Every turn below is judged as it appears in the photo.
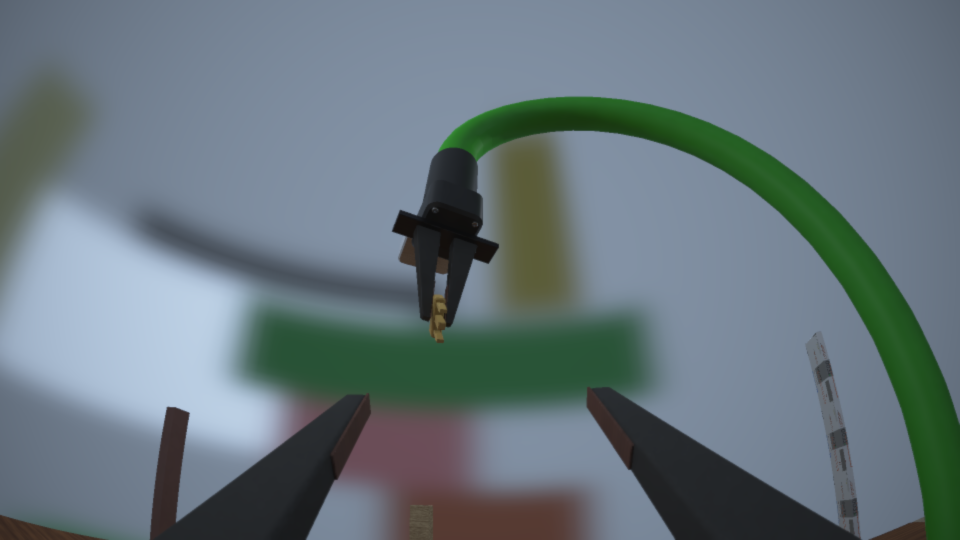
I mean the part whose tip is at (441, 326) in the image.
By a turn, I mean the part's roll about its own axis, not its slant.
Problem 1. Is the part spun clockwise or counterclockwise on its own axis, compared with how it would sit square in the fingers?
counterclockwise
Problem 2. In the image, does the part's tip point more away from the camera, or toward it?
toward
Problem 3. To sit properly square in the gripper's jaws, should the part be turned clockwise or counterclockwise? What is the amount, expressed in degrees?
clockwise, 12°
